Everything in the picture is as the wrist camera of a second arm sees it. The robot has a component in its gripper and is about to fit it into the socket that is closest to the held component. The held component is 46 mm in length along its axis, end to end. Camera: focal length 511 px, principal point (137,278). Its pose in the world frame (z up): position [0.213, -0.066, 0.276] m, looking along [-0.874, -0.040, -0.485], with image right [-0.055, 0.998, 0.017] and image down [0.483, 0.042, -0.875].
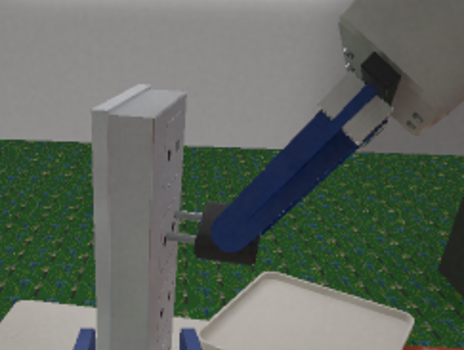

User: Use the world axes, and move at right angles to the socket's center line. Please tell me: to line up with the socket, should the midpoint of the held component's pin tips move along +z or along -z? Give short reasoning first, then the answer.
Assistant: Move down in the image ≈ 4.5 mm, along [0.39, -0.09, -0.91]
Move farther from the camera ≈ -0.3 mm, along [-0.89, 0.20, -0.40]
z: 4.5 × -0.91 + -0.3 × -0.4 = -4.0 mm
So: -z

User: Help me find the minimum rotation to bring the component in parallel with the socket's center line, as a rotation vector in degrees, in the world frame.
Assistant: [0, 0, 0]

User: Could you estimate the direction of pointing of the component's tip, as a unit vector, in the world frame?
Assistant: [-0.22, -0.98, 0.00]

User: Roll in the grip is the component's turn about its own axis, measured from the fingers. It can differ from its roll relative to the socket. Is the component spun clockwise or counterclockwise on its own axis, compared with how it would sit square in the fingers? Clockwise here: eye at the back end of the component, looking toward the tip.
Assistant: counterclockwise

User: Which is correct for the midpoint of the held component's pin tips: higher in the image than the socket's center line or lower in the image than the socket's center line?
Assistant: higher

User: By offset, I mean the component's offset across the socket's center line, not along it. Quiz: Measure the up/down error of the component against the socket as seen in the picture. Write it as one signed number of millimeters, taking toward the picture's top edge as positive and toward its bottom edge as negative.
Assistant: +4.5 mm

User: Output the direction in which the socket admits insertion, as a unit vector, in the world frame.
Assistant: [-0.22, -0.98, 0.00]

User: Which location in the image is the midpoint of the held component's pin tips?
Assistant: (170,225)

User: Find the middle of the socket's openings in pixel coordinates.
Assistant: (169,233)

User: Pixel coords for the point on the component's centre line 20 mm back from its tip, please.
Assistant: (208,229)

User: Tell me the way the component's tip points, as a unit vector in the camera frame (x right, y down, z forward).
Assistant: [-0.96, -0.15, 0.23]

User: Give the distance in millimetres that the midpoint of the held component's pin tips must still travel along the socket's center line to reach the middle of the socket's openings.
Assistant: 0.2 mm

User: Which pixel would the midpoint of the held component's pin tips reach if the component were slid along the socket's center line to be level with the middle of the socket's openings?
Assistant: (170,224)
